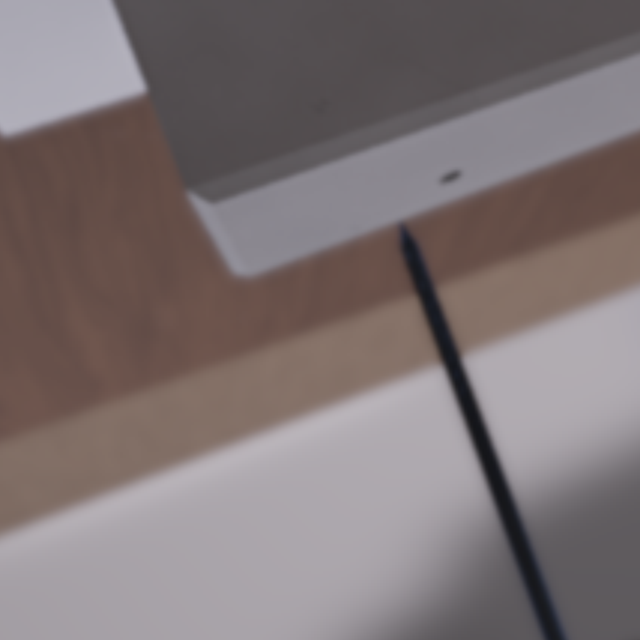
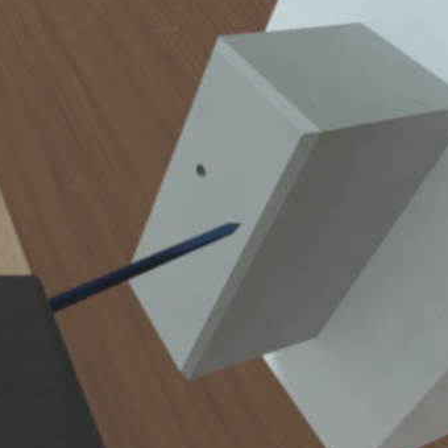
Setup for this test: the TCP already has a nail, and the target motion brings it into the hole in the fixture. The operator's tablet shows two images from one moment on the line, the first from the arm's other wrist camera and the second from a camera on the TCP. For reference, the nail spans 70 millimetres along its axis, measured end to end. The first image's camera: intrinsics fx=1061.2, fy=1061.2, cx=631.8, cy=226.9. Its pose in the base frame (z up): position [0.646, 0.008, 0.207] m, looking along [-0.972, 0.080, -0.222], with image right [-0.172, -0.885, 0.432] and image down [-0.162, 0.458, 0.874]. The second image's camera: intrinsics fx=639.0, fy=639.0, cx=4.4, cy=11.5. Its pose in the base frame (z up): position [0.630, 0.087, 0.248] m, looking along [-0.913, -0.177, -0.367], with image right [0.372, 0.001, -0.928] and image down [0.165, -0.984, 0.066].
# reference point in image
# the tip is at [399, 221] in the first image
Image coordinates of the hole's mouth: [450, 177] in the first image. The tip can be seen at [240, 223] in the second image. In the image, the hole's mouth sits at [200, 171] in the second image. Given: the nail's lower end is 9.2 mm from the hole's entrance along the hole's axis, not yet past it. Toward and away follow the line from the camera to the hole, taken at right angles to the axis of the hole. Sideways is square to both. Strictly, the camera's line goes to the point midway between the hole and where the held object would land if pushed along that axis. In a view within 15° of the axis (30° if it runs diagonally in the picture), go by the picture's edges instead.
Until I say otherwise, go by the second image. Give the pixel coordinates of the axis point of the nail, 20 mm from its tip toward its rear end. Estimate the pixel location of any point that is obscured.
[152, 261]
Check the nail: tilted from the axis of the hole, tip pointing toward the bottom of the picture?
No
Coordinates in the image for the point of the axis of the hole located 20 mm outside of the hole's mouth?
[113, 187]
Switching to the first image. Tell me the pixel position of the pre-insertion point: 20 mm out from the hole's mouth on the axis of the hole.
[522, 334]
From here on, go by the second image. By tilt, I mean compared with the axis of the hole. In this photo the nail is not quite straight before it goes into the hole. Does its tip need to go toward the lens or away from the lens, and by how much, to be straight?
Toward the lens, 9°
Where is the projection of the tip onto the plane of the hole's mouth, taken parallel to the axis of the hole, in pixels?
[283, 213]
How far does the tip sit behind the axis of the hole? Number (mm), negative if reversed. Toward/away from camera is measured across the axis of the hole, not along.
-19
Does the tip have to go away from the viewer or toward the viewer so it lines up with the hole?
Away
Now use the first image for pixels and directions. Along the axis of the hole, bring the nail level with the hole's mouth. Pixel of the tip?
[362, 136]
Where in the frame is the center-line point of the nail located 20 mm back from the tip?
[472, 415]
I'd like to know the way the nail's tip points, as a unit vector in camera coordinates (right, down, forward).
[-0.39, -0.82, 0.40]
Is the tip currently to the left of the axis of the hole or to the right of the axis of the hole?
Left
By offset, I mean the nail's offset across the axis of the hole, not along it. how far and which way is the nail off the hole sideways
6 mm left
